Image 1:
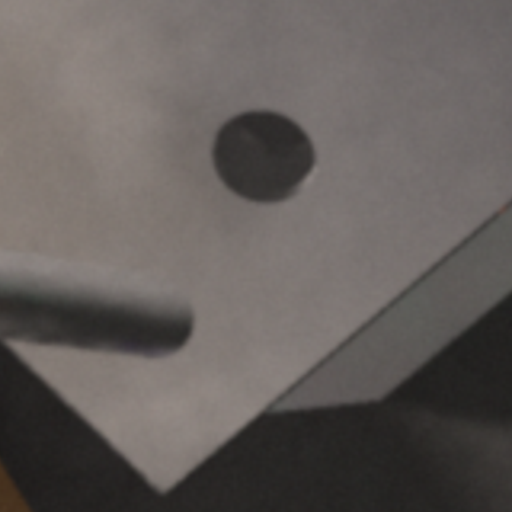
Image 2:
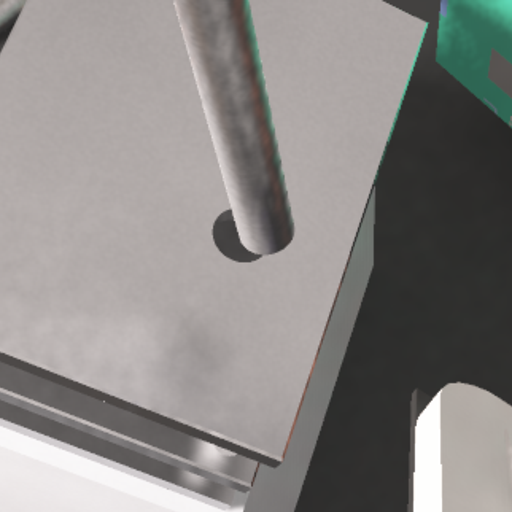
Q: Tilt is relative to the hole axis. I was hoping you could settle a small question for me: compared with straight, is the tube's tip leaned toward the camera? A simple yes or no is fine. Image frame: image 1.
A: No
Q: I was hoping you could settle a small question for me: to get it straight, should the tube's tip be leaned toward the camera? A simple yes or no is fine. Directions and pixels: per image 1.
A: Yes
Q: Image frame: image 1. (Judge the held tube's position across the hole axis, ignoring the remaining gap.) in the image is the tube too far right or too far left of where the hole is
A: too far left
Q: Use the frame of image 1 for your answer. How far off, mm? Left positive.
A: 4 mm
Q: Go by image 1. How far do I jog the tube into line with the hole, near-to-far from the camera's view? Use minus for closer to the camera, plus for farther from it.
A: -9 mm
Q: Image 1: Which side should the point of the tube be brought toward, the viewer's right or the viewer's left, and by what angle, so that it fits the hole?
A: The viewer's left, 20.7°
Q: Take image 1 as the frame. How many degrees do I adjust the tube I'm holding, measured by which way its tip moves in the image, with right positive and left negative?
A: -20.7°
